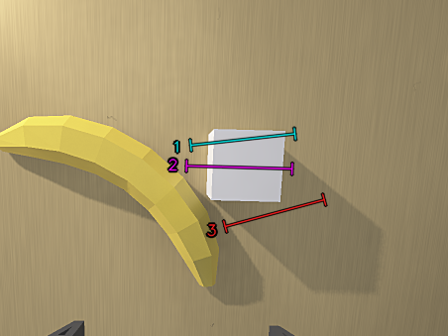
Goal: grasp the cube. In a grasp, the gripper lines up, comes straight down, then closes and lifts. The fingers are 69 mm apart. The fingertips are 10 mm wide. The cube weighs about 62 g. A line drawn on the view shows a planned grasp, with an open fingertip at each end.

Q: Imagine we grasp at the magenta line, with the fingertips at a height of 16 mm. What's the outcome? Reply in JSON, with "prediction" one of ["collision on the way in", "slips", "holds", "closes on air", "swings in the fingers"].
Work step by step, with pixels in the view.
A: Open fingertips: [186, 165] and [292, 168]
Way in: clear.
The fingers overlap it by 25 mm from their tips.
Width at the pads: 40 mm
Once gripped, the pads press on it head-on.
Weight: about 62 g
Center of mass: [241, 165], 1 mm horizontally from the middle of where it's gripped
The pads can hold that.
Answer: {"prediction": "holds"}
